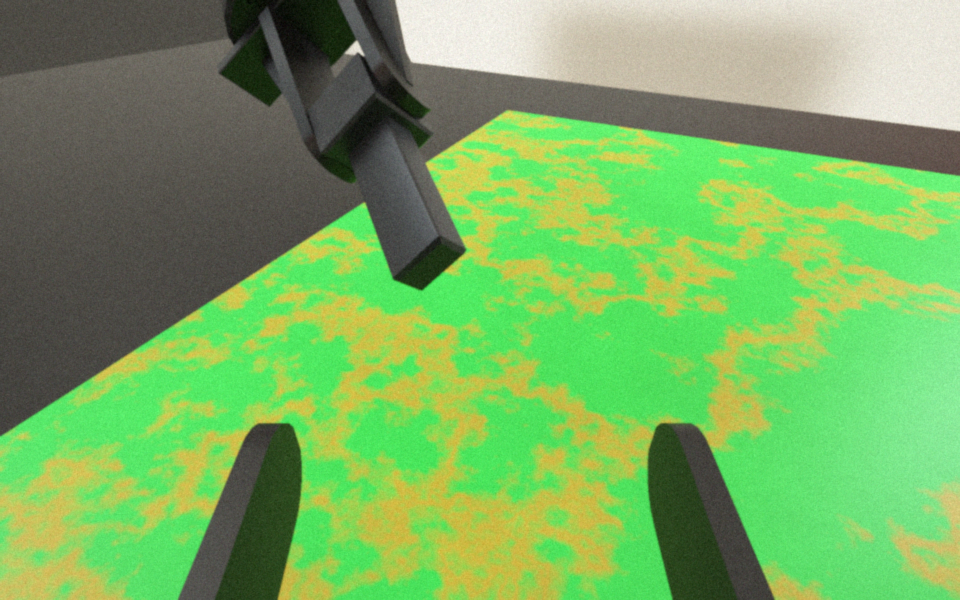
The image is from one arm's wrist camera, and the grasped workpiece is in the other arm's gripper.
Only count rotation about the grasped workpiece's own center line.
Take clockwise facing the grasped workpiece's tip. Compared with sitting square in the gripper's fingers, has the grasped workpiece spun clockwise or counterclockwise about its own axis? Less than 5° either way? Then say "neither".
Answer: neither

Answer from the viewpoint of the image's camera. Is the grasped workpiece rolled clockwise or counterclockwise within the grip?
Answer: counterclockwise

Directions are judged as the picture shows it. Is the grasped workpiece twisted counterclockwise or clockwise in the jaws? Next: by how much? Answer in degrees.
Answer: counterclockwise, 3.5°
